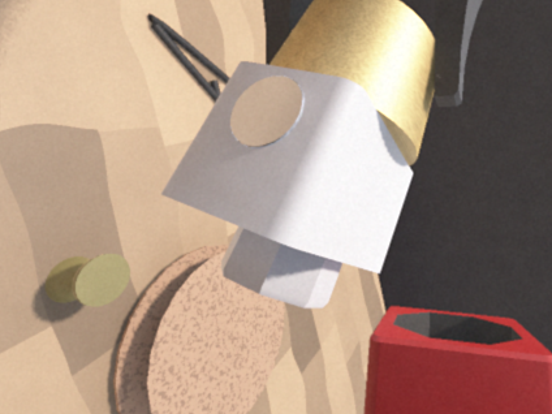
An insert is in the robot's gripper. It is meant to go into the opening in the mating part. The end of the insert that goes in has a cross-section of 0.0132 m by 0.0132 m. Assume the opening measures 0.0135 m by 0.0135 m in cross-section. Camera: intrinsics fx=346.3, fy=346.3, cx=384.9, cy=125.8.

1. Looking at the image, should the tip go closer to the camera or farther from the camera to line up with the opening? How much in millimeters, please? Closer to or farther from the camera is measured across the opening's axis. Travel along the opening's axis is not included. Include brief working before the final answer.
Tip at (271, 287), opening at (454, 325)
Gap along the axis ≈ 2.0 mm
Pushed straight in, it lands at (268, 305)
Its miss has a component of 6.8 px farther from the camera
Scale that way ≈ 1.8 px/mm
Offset = 6.8 / 1.8 = 3.8 mm
Answer: Closer, 3.8 mm
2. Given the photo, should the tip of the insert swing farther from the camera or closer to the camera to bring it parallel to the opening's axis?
Farther
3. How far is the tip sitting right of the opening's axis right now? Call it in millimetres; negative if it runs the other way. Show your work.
Tip at (271, 287), opening at (454, 325)
Gap along the axis ≈ 2.0 mm
Pushed straight in, it lands at (268, 305)
Its miss has a component of 186.6 px left
Scale that way ≈ 8.52 px/mm
Offset = 186.6 / 8.52 = 21.9 mm
Answer: -21.9
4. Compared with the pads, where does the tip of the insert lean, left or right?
Left
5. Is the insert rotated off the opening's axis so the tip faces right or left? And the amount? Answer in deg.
Left, 16 degrees
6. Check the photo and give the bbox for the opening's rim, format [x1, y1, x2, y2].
[393, 312, 521, 344]
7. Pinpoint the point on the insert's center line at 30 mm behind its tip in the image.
(359, 85)
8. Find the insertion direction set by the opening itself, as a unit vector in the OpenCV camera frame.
[-0.07, 0.95, -0.31]
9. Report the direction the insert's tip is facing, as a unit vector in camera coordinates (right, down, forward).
[-0.34, 0.87, -0.35]
